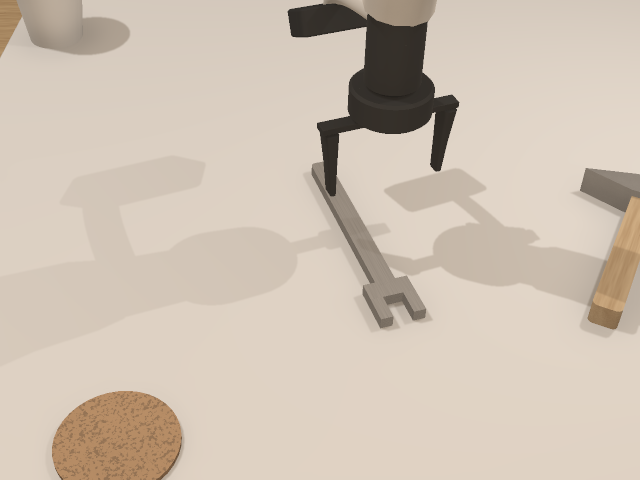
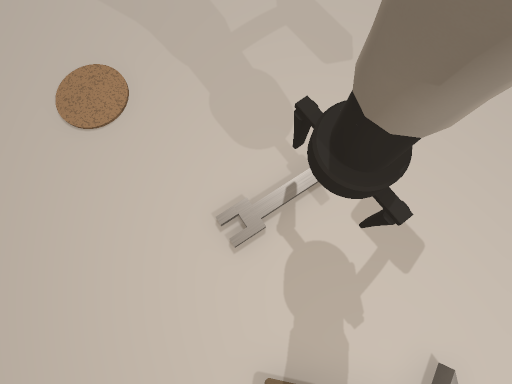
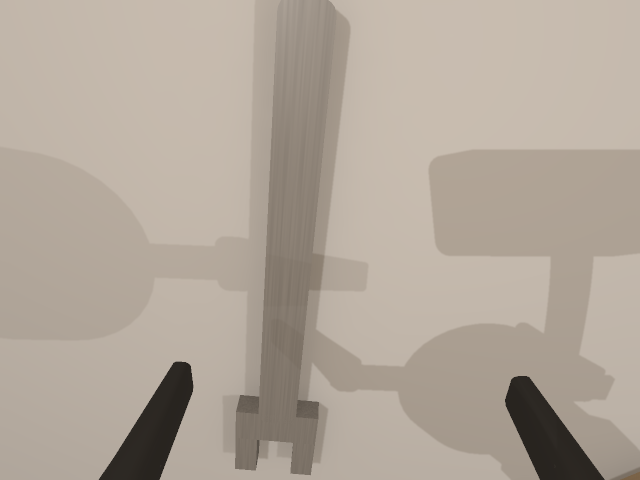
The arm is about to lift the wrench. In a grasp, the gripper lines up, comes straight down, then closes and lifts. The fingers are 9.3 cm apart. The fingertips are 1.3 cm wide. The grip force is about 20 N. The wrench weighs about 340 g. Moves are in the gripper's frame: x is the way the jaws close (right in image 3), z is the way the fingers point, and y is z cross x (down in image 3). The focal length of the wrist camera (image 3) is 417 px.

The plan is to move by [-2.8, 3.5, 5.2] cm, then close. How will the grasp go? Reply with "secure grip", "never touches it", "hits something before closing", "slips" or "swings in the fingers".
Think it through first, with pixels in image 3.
Open fingertips: [172, 348] and [381, 357]
Their height above the table: 0.5 cm
Way in: clear.
The fingers overlap it by 0.5 cm from their tips.
Width at the pads: 1.7 cm
Once gripped, the pads press on it head-on.
Weight: about 340 g
Center of mass: [285, 312], 2.2 cm horizontally from the middle of where it's gripped
The pads can hold that.
Answer: secure grip

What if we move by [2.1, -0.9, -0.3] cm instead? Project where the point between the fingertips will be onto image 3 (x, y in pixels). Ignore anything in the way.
[428, 370]

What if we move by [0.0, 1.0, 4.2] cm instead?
[343, 323]
